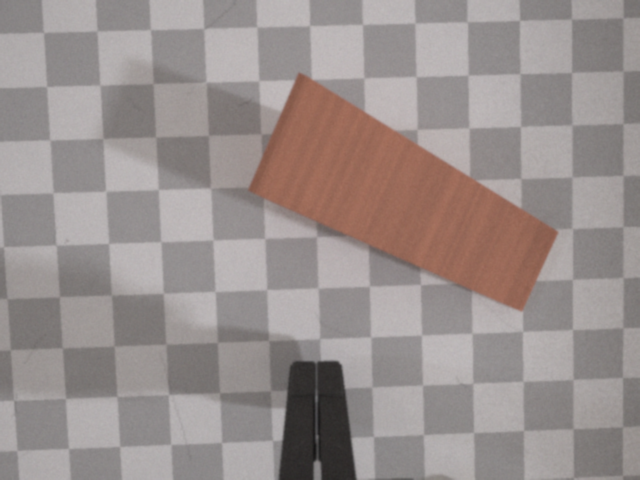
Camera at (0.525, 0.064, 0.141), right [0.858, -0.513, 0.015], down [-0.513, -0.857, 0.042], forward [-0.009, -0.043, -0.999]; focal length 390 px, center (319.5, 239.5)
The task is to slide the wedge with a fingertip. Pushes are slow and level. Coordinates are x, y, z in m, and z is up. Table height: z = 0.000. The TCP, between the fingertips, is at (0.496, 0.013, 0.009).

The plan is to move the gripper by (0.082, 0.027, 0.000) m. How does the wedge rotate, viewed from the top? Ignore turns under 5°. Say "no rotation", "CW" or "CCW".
CCW
